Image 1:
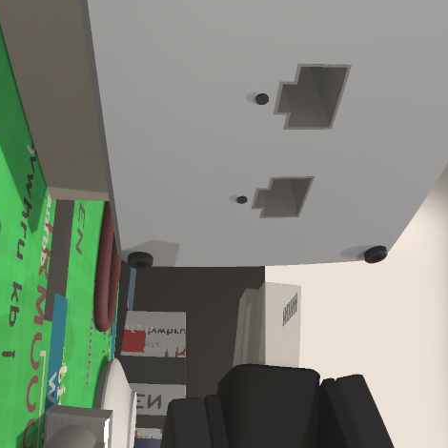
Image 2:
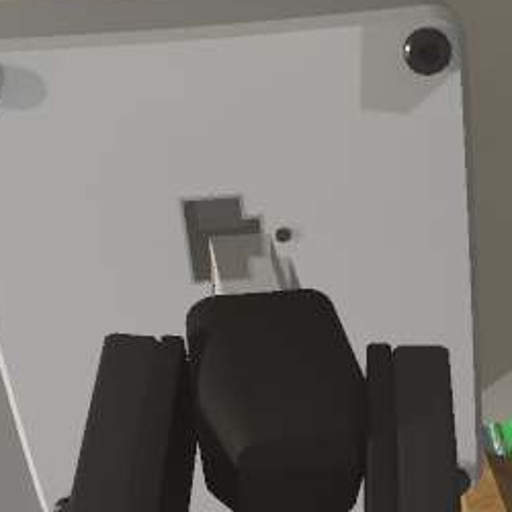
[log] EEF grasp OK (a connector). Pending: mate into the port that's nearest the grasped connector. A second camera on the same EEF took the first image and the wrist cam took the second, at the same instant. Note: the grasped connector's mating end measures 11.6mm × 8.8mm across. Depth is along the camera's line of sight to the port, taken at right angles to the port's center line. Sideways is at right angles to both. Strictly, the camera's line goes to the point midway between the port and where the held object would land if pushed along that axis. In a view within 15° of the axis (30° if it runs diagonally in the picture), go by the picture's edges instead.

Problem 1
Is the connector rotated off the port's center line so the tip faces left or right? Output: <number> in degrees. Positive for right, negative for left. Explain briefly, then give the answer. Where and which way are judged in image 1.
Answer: Tip at [272, 296]
20 mm back along its center line: [264, 406]
If it were straight, that would be at [279, 406]
The difference has a component of 14.8 px left
At about 6.28 px/mm, that's 14.8 / 6.28 = 2.4 mm
Its rear end leans asin(2.4 / 20) = 7° that way, so its tip points right
Answer: +7
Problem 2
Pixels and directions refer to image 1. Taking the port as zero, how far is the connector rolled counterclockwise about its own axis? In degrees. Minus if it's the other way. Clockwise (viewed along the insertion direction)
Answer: -5
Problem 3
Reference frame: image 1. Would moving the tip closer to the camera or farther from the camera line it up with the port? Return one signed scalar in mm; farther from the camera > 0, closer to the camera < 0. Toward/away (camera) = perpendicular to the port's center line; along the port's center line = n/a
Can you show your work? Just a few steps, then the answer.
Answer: Image 1: tip at [272, 296], port at [286, 198]
Image 2: tip at [240, 277], port at [216, 240]
Let g be the gap along the axis, d the offset away from image 1's camera, and s the offset to the right in image 1
s ≈ -4.8 mm
In image 1 it looks 17.1 mm out along the axis: 0.83 g + 0.56 d + 0.02 s = 17.1
In image 2 it looks 4.2 mm out along the axis: 0.48 g - 0.8 d + 0.36 s = 4.2
Solving: g = 18.3 mm, d = 3.6 mm
Answer: -3.6
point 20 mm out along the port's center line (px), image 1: [299, 293]
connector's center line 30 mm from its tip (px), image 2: [287, 443]
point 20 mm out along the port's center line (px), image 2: [213, 322]
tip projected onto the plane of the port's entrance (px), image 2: [240, 206]
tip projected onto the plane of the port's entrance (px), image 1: [263, 212]
